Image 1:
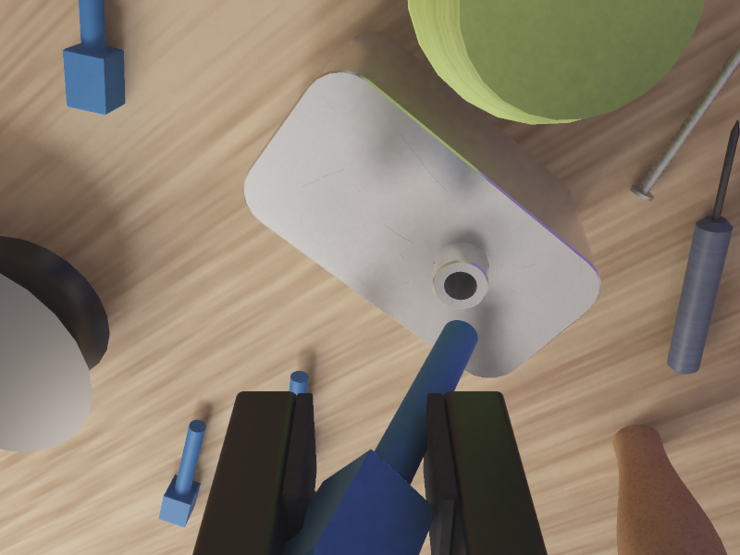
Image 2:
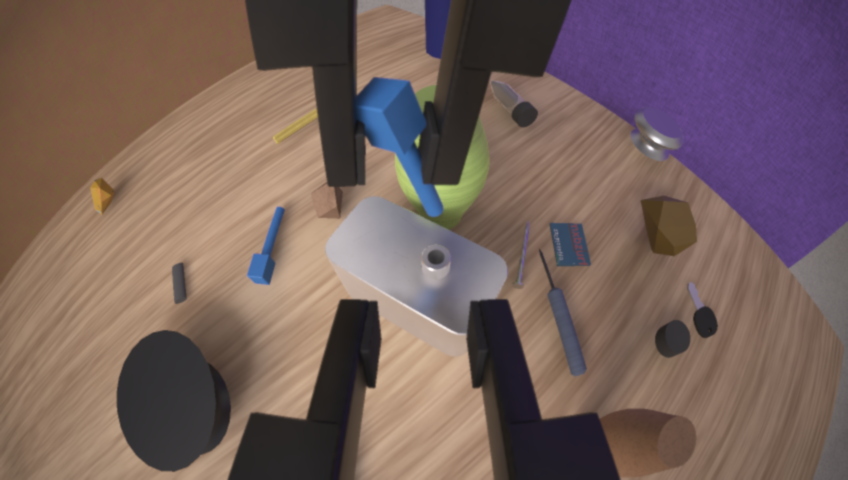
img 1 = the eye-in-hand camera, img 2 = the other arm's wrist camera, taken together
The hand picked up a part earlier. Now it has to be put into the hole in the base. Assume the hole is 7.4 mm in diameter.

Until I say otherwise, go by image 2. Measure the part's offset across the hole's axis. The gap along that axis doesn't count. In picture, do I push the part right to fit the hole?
Yes
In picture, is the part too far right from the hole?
No
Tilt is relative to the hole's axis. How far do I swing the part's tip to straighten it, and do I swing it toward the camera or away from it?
3°, toward the camera
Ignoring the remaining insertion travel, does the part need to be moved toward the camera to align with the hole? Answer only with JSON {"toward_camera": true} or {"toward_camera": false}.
{"toward_camera": true}
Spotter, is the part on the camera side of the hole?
No
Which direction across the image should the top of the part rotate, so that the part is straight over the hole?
Right
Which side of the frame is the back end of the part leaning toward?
Left
